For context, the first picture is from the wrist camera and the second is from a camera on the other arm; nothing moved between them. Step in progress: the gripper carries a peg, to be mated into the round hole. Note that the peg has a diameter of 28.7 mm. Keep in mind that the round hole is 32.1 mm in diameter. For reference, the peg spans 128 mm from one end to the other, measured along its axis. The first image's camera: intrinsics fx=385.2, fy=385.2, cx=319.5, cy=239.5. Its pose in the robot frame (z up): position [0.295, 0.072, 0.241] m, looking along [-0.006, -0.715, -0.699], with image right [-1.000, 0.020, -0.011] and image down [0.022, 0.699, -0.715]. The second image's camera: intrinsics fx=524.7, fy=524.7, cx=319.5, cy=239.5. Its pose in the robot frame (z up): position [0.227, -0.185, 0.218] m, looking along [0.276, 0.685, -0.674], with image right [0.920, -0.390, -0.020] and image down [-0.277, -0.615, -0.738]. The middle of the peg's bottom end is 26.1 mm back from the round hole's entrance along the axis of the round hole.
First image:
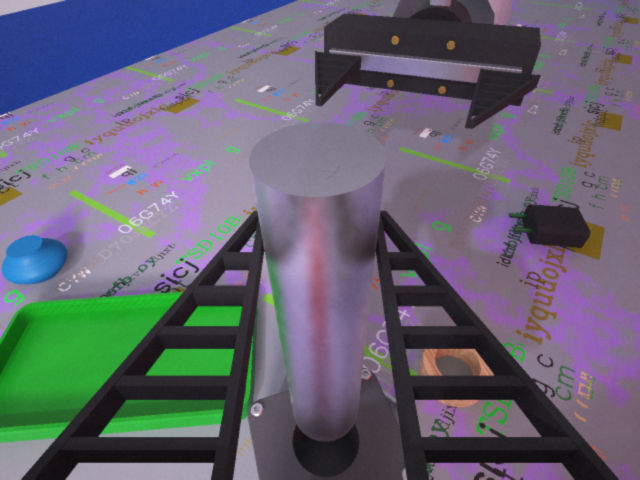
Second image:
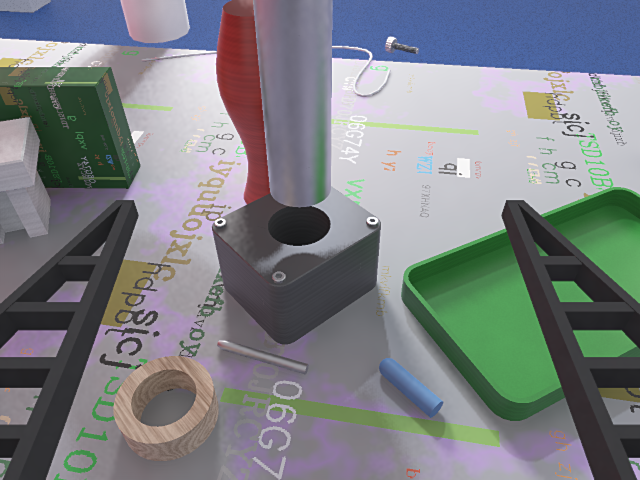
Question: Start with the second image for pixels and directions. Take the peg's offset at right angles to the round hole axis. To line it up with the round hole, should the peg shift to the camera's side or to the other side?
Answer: the other side
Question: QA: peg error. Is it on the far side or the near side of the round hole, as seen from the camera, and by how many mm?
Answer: Near side, 4.4 mm
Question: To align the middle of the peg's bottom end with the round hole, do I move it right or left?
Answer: Left
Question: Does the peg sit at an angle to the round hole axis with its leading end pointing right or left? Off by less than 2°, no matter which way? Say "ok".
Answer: ok
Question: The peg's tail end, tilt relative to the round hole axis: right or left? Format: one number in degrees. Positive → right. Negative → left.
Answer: +1
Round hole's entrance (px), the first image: (325, 439)
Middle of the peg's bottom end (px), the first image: (325, 406)
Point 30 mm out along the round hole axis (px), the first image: (325, 414)
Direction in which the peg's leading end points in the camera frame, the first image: [0.02, 0.72, 0.70]
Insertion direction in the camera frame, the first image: [0.01, 0.72, 0.70]
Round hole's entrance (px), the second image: (299, 224)
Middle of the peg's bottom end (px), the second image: (300, 188)
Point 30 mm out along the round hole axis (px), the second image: (296, 176)
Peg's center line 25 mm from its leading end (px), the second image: (298, 142)
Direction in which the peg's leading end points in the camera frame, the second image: [0.01, 0.74, 0.67]
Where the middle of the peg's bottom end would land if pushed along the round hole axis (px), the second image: (302, 229)
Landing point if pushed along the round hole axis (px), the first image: (325, 428)
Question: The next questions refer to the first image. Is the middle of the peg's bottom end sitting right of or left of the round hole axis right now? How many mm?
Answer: 0.2 mm left
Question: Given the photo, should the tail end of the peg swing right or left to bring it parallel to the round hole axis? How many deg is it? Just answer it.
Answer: 1° right
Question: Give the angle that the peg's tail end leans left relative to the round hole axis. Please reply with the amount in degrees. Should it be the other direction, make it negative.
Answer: +1
